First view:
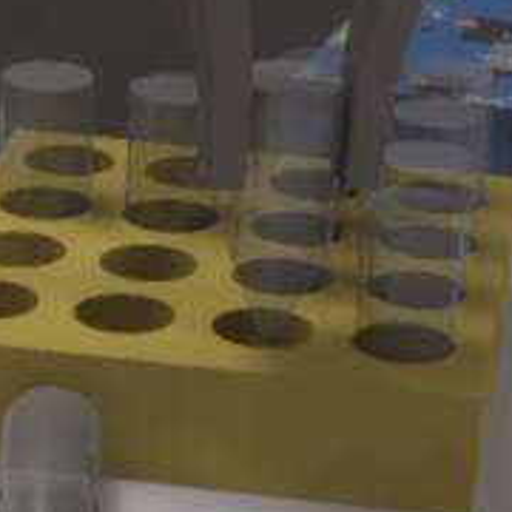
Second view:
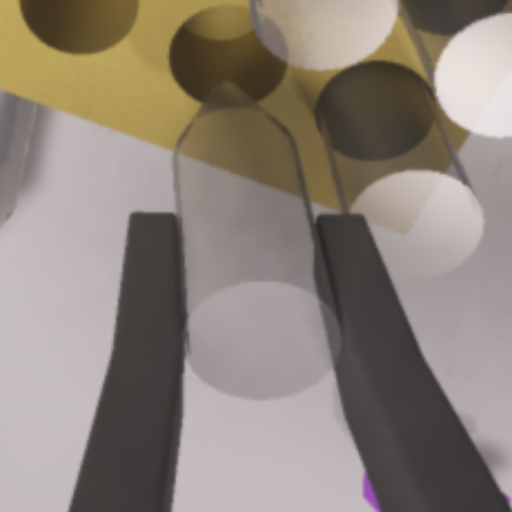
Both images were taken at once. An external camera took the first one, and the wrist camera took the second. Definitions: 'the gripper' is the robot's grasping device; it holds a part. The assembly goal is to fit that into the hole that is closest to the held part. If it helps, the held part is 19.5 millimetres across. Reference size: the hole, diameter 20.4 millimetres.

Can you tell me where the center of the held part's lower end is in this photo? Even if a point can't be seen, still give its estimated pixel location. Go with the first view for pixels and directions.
(269,331)
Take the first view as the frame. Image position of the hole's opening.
(263,328)
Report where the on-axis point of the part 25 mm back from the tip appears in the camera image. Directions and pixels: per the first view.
(280,210)
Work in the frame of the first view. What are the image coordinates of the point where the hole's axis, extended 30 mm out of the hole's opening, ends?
(271,183)
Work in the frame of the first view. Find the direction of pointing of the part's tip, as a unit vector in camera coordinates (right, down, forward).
[-0.07, 0.92, 0.39]
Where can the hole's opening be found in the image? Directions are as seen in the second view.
(228,57)
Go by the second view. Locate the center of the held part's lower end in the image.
(225,93)
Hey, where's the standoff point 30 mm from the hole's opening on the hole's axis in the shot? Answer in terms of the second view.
(241,169)
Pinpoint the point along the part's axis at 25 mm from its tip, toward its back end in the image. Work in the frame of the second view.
(240,193)
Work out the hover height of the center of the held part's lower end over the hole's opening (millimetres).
2
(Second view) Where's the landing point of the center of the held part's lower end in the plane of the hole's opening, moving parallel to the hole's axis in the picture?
(225,87)
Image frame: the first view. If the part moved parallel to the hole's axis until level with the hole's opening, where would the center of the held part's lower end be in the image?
(268,340)
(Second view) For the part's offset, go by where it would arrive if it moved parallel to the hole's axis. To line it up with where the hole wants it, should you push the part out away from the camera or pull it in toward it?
Pull in
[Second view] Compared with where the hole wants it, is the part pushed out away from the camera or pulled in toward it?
Pushed out
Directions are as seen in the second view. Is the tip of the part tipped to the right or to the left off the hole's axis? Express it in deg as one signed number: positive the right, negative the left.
-1
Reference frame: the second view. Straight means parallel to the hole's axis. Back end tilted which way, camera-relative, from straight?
Away from the camera.
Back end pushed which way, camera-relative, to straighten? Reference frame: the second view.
Toward the camera.
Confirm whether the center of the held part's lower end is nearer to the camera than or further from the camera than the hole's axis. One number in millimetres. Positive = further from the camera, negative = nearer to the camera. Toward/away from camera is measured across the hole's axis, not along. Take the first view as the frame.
-6
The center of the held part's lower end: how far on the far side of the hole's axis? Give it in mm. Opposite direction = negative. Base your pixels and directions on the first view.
-6
